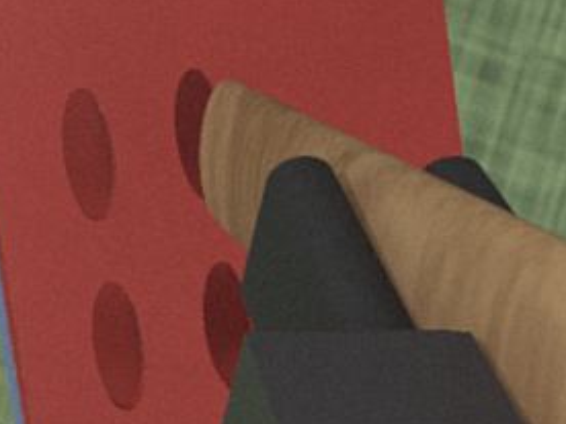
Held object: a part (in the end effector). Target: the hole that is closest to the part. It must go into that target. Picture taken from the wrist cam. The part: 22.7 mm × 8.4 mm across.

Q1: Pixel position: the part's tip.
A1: (227, 152)

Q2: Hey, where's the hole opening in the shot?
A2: (201, 135)

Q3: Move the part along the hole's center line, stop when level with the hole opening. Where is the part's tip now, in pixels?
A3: (195, 131)

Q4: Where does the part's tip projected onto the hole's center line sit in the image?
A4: (234, 156)

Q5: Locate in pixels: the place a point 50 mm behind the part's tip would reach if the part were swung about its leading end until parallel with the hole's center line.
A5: (399, 262)

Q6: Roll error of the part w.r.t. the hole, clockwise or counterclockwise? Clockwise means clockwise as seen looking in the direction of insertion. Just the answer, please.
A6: Clockwise

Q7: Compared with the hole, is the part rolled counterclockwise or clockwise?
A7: Clockwise

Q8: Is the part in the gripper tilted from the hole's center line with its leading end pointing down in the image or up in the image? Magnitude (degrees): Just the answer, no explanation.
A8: 0°

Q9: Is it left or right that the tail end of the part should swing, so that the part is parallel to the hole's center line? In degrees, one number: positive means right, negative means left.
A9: 2

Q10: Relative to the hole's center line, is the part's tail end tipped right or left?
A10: Left
